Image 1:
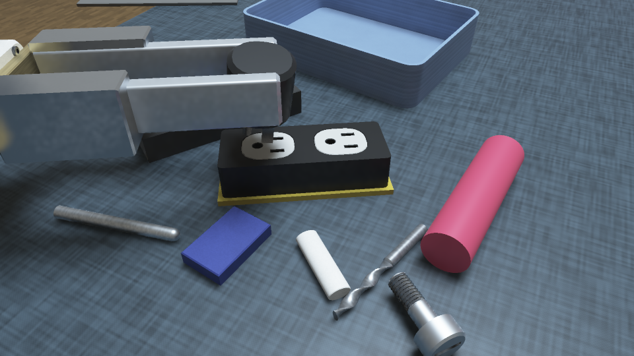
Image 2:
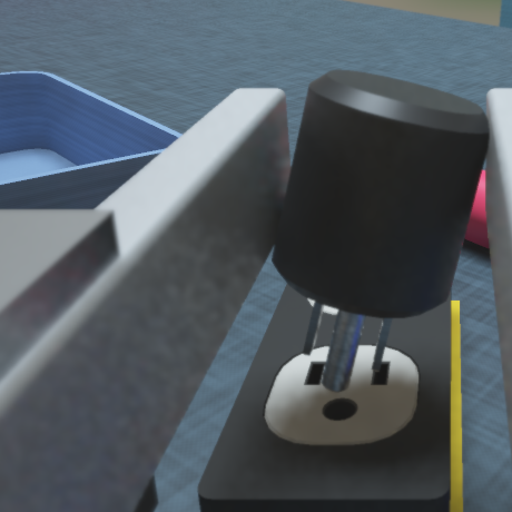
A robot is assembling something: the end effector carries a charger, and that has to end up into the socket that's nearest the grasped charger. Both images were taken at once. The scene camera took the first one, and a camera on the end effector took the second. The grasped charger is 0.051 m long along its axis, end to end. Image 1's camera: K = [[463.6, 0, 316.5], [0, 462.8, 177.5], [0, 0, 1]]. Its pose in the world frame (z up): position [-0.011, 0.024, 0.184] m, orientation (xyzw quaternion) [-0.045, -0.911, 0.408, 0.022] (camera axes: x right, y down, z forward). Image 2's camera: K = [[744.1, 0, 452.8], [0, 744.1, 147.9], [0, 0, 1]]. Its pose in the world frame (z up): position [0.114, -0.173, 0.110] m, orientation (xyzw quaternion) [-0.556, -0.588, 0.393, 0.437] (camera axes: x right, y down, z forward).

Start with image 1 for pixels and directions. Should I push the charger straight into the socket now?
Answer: Not yet. Swing the charger's tail end 7° left and 14° to the far side, pivoting on its tip. Move the charger 5 mm right. Then push it straight in.
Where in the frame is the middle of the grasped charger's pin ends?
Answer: (257, 133)
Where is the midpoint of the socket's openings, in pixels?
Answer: (267, 144)
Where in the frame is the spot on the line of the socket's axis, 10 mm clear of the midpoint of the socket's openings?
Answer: (266, 129)
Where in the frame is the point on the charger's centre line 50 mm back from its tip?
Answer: (262, 60)
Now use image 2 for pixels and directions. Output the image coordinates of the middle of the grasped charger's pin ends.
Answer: (339, 369)
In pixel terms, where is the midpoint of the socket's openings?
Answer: (344, 389)
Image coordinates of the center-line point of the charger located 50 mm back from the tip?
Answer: (404, 98)
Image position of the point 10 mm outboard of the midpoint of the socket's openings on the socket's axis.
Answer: (342, 342)
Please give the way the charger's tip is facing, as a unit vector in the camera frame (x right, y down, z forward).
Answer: [-0.24, 0.95, 0.18]
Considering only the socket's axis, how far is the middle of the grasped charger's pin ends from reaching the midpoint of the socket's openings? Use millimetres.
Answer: 8 mm
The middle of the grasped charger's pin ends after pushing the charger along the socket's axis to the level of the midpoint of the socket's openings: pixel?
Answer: (341, 406)
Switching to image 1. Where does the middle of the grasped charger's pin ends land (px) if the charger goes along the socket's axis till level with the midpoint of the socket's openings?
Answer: (258, 145)
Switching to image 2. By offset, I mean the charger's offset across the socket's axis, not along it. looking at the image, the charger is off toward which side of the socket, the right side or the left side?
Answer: the left side
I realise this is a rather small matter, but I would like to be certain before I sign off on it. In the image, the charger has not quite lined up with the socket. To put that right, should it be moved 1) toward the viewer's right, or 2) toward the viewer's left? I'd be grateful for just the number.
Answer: 1
